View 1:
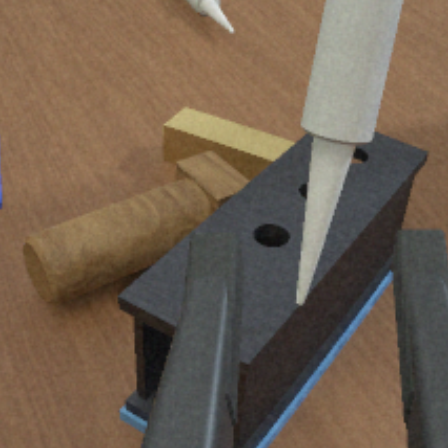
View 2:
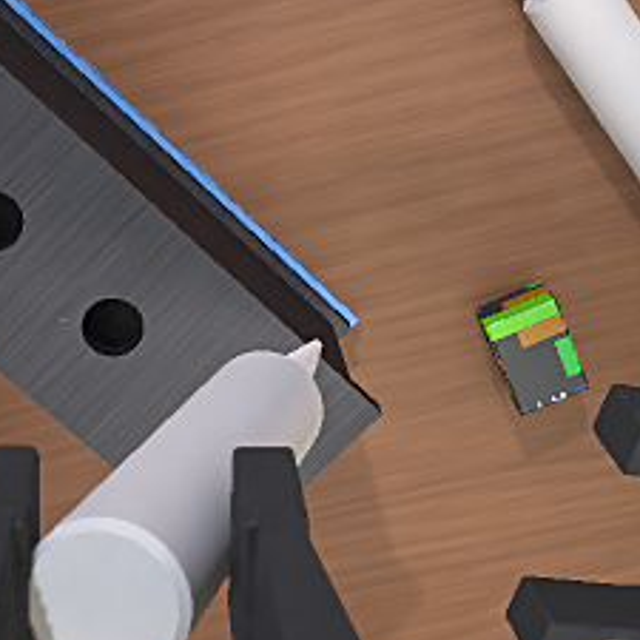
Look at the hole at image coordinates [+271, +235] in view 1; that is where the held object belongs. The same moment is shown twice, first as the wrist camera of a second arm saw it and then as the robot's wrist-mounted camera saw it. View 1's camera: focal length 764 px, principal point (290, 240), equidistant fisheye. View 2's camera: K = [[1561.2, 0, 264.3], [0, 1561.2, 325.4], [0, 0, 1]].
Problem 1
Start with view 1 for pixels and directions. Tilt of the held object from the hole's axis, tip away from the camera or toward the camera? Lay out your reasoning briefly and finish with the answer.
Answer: If it were straight, the held object would be seen about 47° from end-on
It's seen about 65° from end-on
Its rear end leans 65 - 47 = 18° away from the camera, so its tip points toward the camera
So: Toward
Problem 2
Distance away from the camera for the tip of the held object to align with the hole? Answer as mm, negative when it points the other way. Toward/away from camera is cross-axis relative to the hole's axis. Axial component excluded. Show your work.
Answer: View 1: tip at (299, 302), hole at (271, 235)
View 2: tip at (316, 346), hole at (112, 327)
Let g be the gap along the axis, d the offset away from view 1's camera, and s the offset to the right in view 1
s ≈ 10.0 mm
In view 1 it looks -15.7 mm out along the axis: 0.78 g + 0.63 d - 0.02 s = -15.7
In view 2 it looks 34.1 mm across the axis (right is positive): -0.96 d + 0.27 s = 34.1
Solving: g = 6.5 mm, d = -32.7 mm
So: 32.7
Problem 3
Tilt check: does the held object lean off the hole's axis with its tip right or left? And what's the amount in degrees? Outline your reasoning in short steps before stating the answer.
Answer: Tip at (299, 302)
50 mm back along its center line: (341, 107)
If it were straight, that would be at (327, 130)
The difference has a component of 12.9 px right
At about 4.59 px/mm, that's 12.9 / 4.59 = 2.8 mm
Its rear end leans asin(2.8 / 50) = 3° that way, so its tip points left
So: 3° left
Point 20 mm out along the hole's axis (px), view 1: (278, 178)
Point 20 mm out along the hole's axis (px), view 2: (110, 371)
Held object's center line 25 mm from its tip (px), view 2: (289, 378)
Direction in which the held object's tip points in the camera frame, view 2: [0.20, -0.19, 0.96]
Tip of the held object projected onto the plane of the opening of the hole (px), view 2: (312, 332)
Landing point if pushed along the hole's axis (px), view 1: (296, 320)
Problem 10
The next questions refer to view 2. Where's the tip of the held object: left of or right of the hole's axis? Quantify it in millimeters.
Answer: 33.7 mm right
